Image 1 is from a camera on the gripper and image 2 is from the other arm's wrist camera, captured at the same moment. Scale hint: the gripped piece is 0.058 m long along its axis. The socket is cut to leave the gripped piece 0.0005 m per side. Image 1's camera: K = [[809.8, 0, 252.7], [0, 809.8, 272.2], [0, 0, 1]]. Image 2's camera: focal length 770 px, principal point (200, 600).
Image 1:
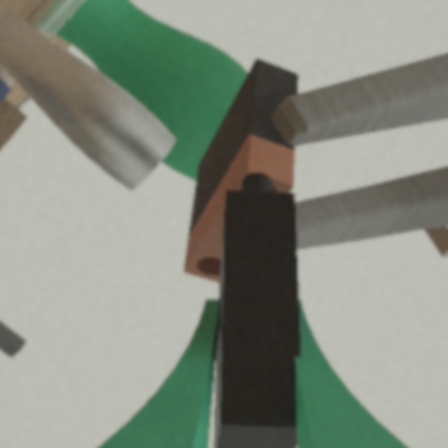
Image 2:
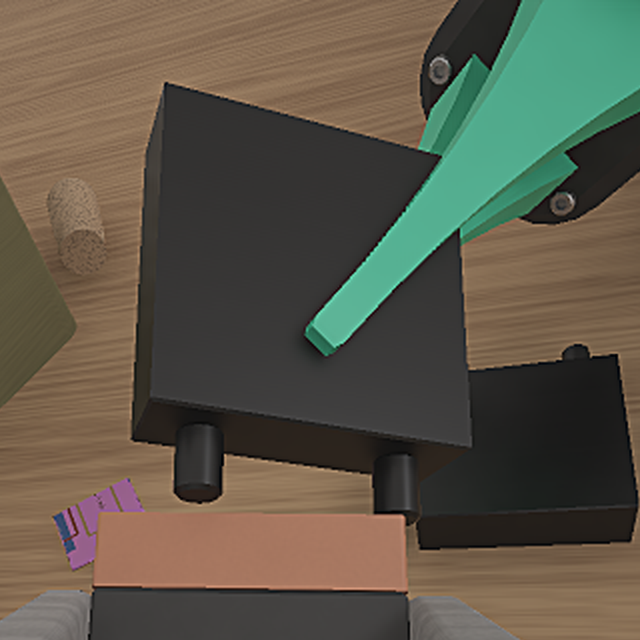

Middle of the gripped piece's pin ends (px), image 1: (252, 225)
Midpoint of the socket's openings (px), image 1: (234, 232)
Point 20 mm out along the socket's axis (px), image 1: (227, 305)
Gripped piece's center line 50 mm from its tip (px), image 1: (251, 438)
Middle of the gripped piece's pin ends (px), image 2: (300, 509)
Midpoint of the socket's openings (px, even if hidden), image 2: (249, 529)
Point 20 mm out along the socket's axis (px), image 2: (251, 402)
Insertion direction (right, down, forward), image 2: [-0.03, 0.96, -0.29]
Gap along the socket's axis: 2 mm
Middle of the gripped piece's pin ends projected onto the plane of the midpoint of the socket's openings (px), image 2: (301, 525)
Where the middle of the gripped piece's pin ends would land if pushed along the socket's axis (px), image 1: (252, 216)

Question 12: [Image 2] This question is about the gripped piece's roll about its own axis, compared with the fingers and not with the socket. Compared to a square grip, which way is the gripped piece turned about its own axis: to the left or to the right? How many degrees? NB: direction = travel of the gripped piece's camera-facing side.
Left, 4.1°

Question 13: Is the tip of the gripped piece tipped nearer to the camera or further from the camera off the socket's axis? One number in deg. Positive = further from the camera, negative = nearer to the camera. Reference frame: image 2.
+4.0

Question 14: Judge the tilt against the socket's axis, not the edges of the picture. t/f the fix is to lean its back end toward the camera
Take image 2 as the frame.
false

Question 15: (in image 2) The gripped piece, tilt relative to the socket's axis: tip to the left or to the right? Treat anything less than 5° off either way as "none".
none

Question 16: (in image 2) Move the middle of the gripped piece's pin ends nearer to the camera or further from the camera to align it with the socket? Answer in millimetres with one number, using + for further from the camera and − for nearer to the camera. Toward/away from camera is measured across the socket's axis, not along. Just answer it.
+1

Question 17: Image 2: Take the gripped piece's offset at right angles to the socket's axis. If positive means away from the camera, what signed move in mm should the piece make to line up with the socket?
+1 mm

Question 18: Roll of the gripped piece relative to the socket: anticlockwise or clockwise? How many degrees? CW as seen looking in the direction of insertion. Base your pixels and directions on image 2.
Anticlockwise, 18.9°
